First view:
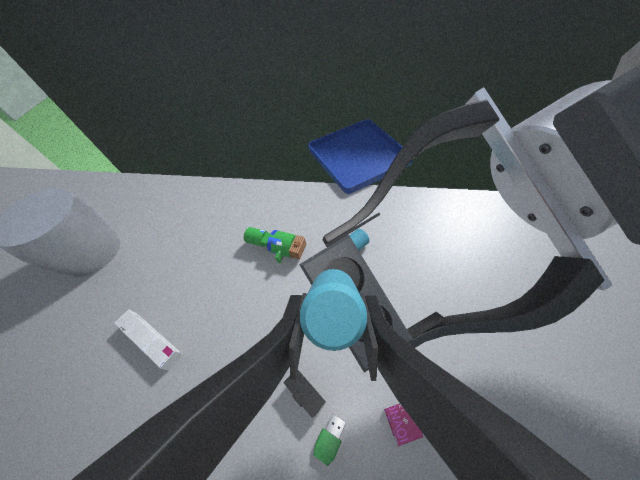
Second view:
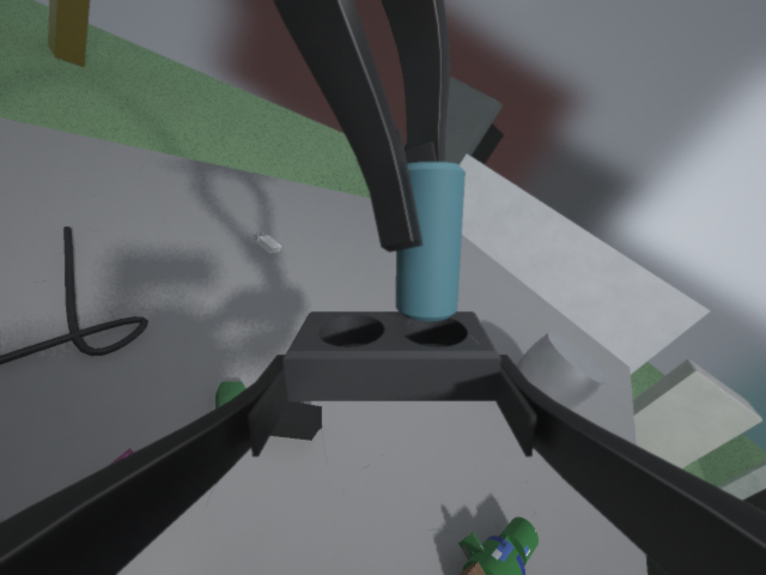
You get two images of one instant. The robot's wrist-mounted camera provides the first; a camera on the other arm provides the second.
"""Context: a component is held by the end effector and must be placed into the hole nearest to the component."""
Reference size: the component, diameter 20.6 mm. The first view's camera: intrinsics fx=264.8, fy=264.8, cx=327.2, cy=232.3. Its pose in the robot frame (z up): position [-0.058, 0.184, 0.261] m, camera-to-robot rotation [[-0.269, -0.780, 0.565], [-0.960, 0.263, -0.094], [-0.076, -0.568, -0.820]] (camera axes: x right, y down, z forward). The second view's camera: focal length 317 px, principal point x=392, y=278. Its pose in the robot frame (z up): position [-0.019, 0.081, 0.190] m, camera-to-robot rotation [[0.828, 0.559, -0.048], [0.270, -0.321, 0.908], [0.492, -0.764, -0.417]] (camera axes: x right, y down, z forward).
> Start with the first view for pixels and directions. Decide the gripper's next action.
Tilt the component's back end 5 degrees right and 3 degrees up in the image, pivoting on its tip. Move the component 5.1 mm right and 5.4 mm up in the image. Then slide it straight in.
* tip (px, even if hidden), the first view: x=333, y=290
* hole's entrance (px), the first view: x=343, y=278
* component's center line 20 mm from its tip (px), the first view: x=333, y=299
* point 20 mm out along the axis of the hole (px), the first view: x=349, y=282
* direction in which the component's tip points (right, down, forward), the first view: [0.02, 0.04, 1.00]
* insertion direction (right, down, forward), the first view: [-0.07, 0.09, 0.99]
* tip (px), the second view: x=426, y=312
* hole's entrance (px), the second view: x=434, y=329
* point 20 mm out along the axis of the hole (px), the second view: x=437, y=269
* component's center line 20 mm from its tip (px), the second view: x=428, y=253
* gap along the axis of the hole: 2.5 mm
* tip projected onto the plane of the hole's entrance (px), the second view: x=425, y=319
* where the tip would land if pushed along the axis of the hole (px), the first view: x=332, y=289

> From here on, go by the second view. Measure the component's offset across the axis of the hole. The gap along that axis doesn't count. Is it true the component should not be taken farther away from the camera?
Yes

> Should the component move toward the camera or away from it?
toward
